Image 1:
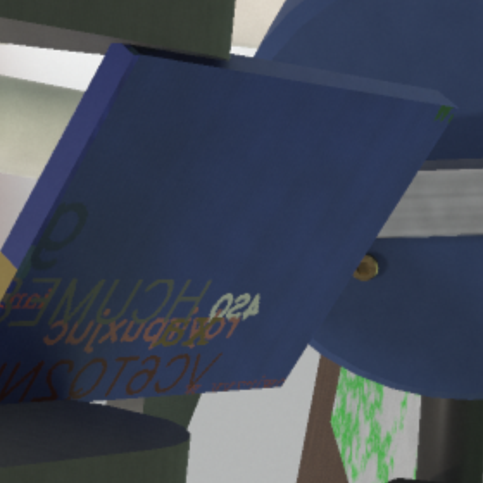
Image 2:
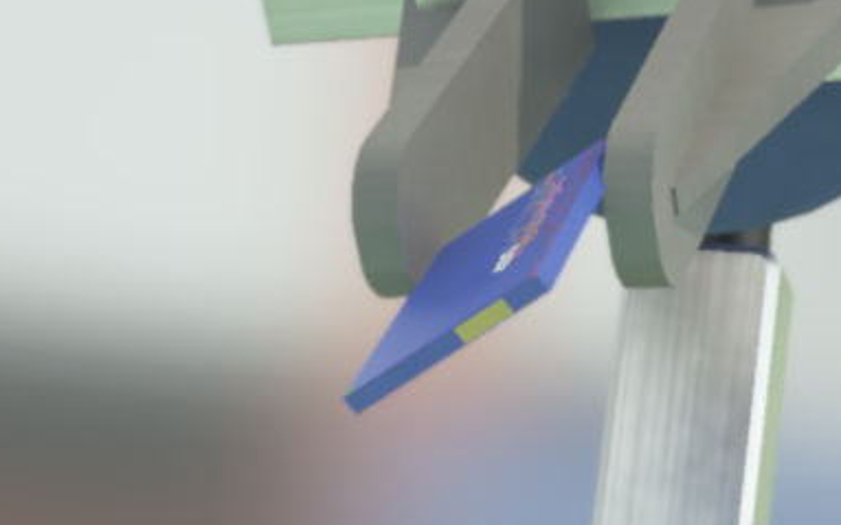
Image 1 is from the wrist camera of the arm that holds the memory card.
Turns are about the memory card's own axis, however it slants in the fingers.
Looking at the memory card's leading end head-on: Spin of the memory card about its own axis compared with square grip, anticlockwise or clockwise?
Anticlockwise
